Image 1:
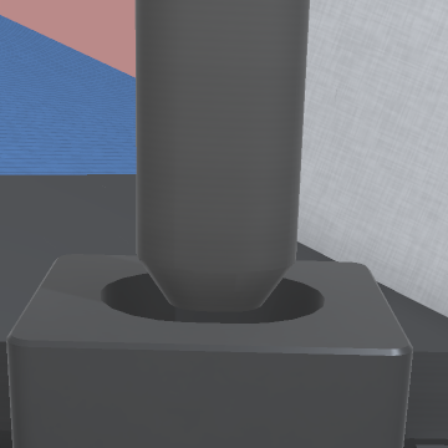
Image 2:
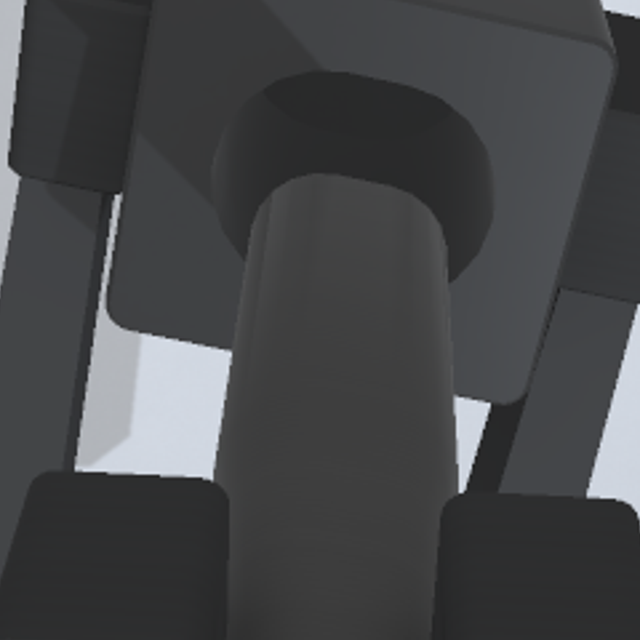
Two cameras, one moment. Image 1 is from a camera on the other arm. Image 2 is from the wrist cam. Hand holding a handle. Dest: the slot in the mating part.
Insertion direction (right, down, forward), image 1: [-0.04, 0.93, 0.37]
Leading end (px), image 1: (215, 301)
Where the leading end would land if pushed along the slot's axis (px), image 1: (215, 303)
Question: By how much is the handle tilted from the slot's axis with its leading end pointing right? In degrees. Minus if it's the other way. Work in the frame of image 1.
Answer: 0
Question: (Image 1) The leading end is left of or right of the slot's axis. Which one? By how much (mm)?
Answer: 0.2 mm right
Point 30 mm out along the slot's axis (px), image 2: (344, 377)
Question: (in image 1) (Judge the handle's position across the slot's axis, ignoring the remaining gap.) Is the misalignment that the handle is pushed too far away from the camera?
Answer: No
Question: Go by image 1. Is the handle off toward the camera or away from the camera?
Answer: toward the camera
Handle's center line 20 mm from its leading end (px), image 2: (343, 345)
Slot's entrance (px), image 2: (353, 191)
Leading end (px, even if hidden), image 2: (349, 227)
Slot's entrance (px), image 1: (213, 295)
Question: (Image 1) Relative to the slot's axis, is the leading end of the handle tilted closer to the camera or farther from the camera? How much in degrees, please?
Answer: 0°
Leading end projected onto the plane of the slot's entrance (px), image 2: (349, 226)
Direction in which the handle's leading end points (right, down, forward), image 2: [-0.01, -0.52, 0.86]
